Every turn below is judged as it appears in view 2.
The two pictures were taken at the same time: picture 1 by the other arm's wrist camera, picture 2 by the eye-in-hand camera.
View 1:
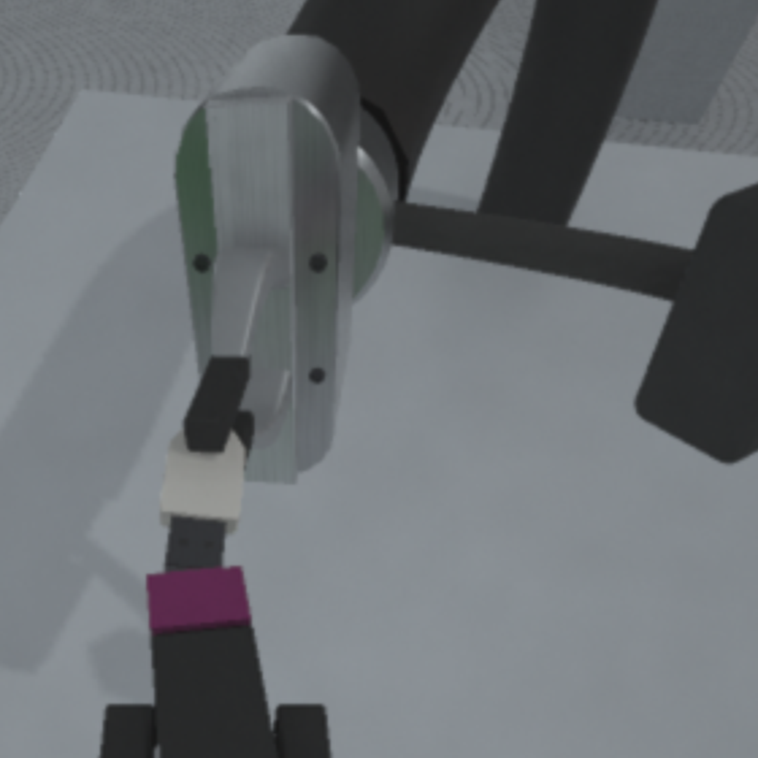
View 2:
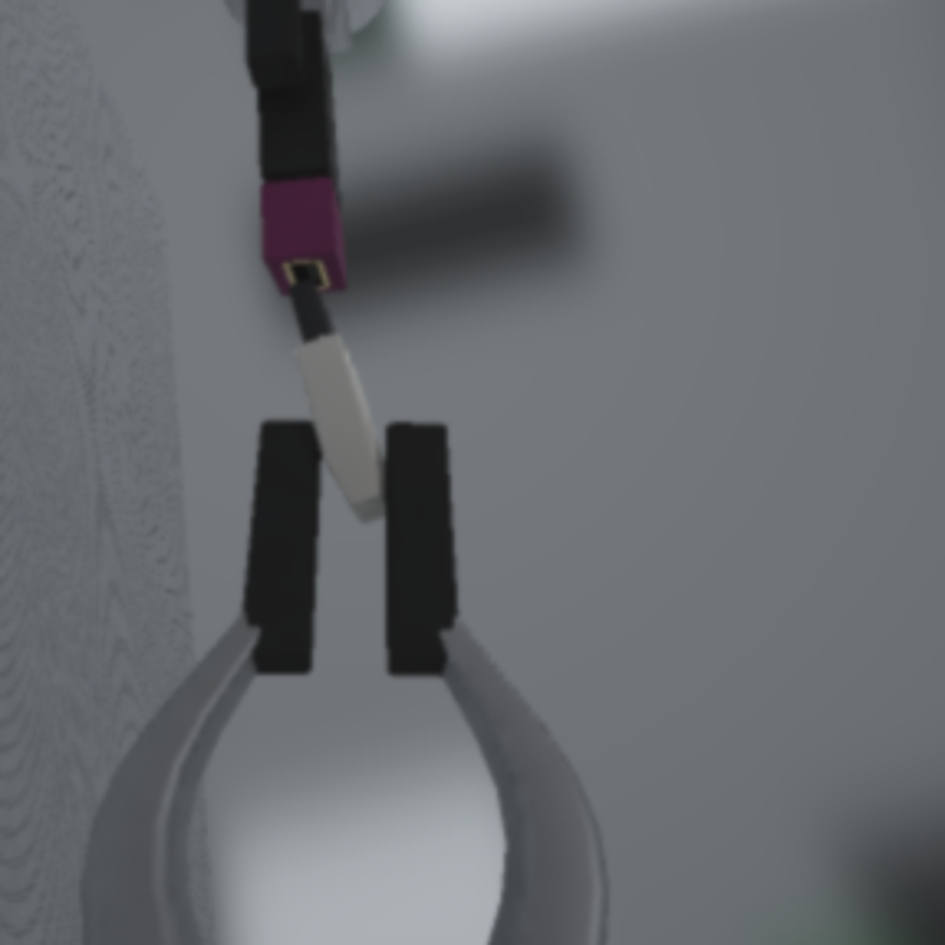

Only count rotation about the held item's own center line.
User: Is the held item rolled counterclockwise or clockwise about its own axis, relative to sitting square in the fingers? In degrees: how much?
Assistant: Counterclockwise, 11 deg

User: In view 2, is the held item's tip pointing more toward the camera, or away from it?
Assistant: Away
